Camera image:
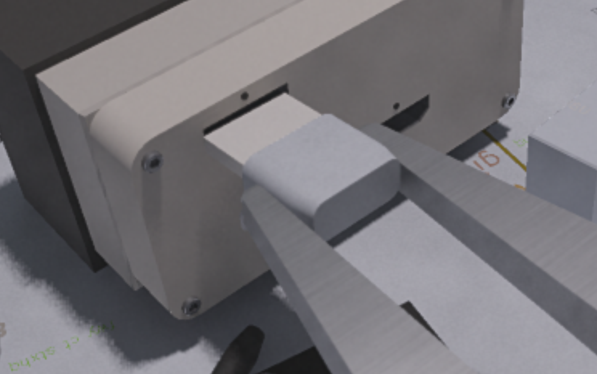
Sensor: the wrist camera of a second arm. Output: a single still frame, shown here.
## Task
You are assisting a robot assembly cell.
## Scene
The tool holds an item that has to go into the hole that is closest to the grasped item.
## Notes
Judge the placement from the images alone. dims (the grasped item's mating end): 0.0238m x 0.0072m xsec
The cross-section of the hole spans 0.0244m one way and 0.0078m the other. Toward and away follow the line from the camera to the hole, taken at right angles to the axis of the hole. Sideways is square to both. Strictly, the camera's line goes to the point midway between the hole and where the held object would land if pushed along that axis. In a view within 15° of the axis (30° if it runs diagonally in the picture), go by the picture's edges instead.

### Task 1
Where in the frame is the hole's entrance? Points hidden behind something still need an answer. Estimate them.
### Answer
[248, 118]
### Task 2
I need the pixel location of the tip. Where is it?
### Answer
[246, 126]
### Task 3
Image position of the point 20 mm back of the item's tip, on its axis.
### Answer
[303, 163]
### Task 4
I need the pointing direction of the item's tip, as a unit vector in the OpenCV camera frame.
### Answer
[-0.66, -0.43, 0.61]
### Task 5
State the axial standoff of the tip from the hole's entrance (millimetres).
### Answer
1.9
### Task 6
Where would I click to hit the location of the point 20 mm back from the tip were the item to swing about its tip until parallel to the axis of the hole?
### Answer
[300, 167]
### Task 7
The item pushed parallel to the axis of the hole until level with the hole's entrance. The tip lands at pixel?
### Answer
[241, 123]
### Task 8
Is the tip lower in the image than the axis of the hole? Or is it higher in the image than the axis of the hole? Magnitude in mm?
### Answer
1.8 mm lower
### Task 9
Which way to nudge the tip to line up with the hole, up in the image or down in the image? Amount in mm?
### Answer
1.8 mm up
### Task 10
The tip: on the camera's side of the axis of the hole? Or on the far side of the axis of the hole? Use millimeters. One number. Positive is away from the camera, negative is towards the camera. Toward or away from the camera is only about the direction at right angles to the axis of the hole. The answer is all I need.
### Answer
-0.9
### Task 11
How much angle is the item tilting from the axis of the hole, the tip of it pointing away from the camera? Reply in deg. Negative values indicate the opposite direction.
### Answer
0
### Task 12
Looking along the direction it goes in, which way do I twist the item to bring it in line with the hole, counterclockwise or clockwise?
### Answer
Twist it 3° counterclockwise.
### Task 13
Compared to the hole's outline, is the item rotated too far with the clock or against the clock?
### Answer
with
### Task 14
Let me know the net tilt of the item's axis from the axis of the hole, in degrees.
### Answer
3
